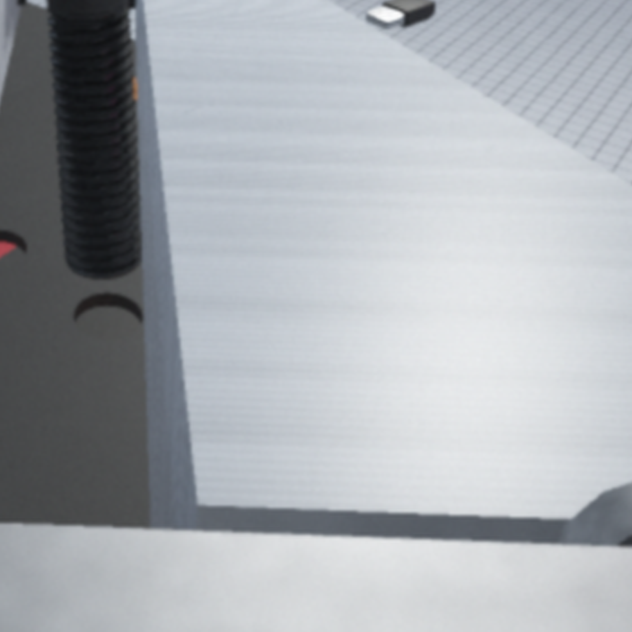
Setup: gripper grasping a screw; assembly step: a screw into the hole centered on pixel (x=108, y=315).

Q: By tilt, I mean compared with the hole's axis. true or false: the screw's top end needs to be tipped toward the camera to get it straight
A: true
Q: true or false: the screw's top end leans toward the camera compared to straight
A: false
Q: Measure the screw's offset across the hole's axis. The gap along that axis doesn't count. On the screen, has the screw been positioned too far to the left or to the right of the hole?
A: It has been positioned too far to the left.
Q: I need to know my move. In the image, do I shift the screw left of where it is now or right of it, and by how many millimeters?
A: Right of it, 0.9 mm
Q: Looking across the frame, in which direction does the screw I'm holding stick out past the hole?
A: To the left.
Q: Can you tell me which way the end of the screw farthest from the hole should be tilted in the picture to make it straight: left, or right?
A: Right
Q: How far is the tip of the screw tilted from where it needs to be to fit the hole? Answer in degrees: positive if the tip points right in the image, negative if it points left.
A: +4°
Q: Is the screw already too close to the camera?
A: Yes
